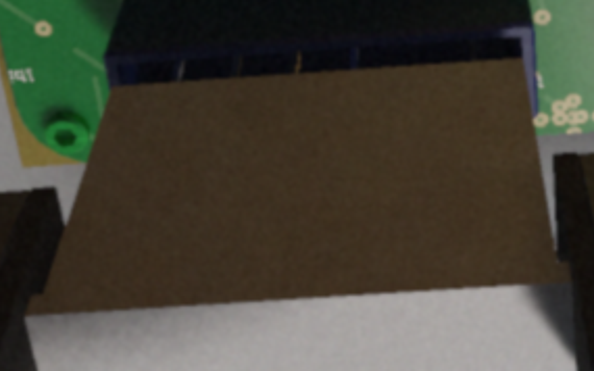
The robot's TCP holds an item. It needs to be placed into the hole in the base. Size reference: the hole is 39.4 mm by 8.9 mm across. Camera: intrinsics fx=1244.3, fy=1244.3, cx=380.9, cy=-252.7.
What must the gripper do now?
It's lined up and straight, so slide it straight in.
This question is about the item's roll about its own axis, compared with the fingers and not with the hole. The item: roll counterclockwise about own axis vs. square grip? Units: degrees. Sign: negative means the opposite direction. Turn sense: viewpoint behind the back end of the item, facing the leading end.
0
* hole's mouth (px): (322, 88)
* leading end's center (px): (321, 107)
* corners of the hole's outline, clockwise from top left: (115, 64), (522, 35), (525, 112), (130, 138)
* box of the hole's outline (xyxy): [115, 35, 525, 138]
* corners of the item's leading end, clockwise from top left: (112, 84), (523, 56), (526, 130), (126, 156)
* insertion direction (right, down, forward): [0.00, -0.37, 0.93]
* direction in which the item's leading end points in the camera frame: [0.00, -0.37, 0.93]
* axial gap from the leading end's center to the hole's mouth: 3.0 mm
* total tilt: 0 deg
